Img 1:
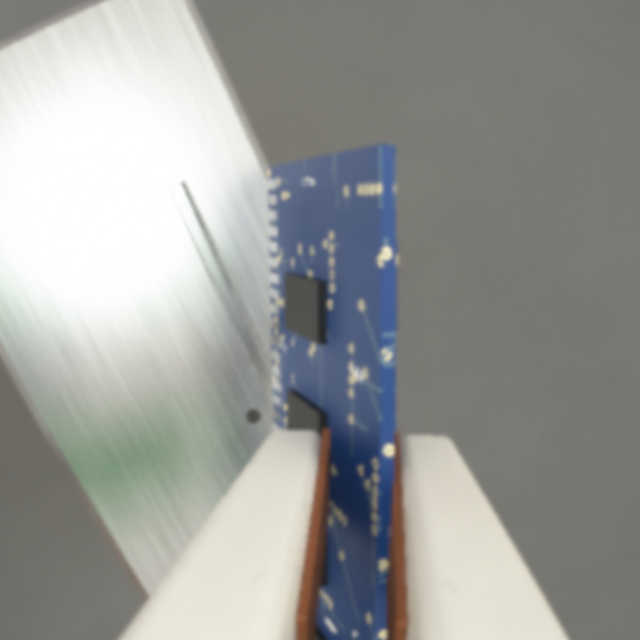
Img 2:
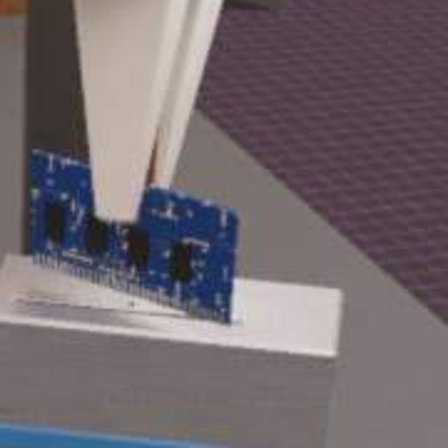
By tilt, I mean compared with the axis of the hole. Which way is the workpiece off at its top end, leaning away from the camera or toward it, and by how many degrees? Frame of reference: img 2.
Toward the camera, 3°
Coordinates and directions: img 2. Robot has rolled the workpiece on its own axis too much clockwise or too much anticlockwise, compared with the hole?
clockwise
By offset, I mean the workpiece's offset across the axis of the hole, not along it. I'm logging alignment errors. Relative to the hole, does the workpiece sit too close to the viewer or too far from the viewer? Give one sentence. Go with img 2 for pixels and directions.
It sits too far from the viewer.
